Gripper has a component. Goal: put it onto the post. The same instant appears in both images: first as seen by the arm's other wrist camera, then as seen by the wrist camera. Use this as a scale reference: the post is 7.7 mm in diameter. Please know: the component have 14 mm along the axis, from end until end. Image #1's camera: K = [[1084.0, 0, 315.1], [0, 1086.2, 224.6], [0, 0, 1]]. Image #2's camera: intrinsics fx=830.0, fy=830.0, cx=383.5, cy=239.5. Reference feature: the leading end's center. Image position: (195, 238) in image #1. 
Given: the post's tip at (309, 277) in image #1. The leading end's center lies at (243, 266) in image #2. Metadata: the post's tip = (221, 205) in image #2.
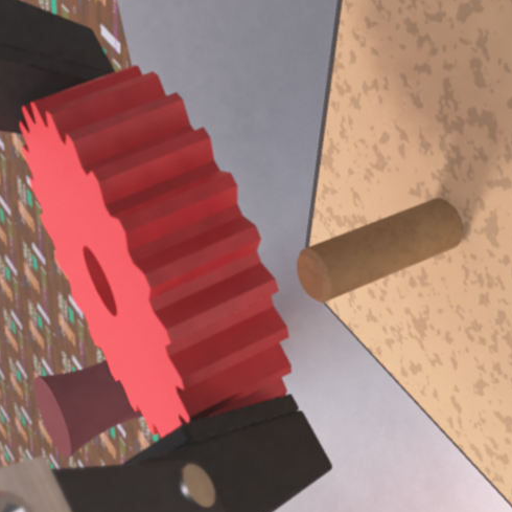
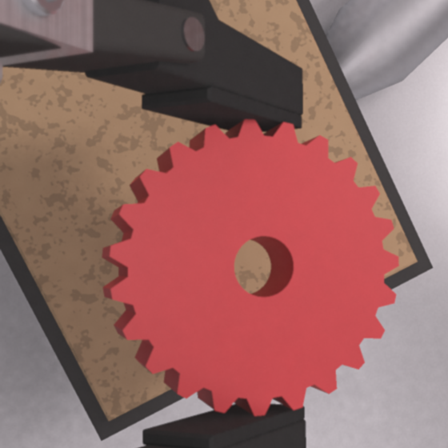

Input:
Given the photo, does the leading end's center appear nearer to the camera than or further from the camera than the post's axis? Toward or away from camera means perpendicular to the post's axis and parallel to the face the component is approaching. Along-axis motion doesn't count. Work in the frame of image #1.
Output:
Further
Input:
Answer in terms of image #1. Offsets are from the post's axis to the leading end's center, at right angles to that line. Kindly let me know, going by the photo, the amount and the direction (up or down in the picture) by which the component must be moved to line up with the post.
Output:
Down, 10.2 mm
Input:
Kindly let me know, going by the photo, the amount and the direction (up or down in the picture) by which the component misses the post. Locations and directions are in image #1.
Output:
Up, 10.2 mm
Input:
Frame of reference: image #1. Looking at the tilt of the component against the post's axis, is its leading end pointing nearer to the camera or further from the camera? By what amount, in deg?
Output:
Nearer, 7°
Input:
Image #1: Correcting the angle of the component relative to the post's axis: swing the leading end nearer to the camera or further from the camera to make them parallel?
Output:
Further
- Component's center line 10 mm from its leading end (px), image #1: (128, 268)
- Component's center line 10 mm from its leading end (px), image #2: (258, 266)
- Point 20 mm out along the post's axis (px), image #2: (231, 200)
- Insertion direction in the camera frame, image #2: [-0.27, 0.00, 0.96]
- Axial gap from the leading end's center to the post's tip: 10.9 mm
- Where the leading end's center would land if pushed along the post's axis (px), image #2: (237, 265)
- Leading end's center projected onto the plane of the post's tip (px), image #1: (264, 214)
